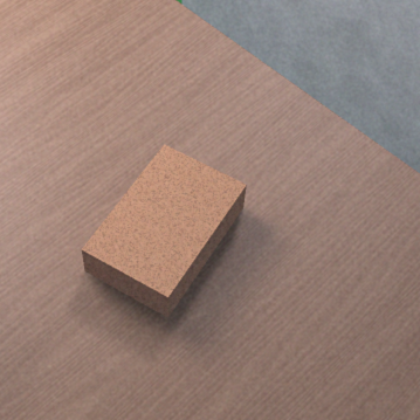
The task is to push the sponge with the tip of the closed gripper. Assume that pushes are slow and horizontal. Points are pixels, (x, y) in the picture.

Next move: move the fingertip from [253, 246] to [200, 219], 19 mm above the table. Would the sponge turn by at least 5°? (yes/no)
yes

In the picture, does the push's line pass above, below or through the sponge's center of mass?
Above it

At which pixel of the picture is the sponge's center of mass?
[166, 227]

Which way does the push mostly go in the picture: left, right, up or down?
left
